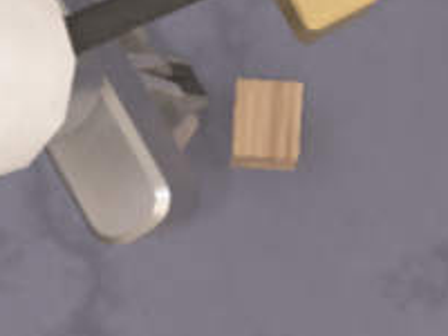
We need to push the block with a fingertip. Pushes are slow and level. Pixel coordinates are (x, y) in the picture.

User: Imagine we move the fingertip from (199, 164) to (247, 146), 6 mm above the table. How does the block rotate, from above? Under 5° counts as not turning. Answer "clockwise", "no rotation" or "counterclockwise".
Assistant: counterclockwise
